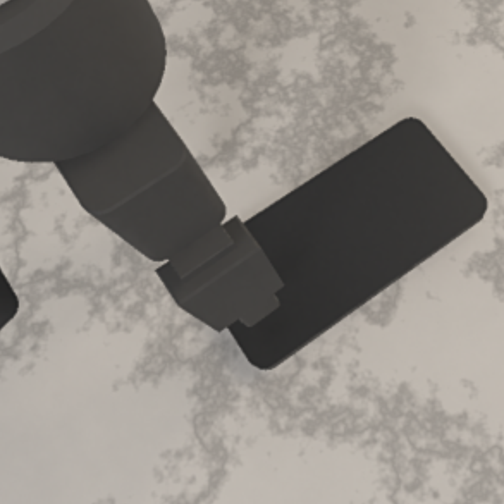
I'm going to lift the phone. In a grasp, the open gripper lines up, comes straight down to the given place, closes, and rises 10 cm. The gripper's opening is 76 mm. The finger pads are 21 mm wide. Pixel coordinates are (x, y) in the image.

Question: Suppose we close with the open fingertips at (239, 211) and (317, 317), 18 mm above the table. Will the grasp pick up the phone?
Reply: No.
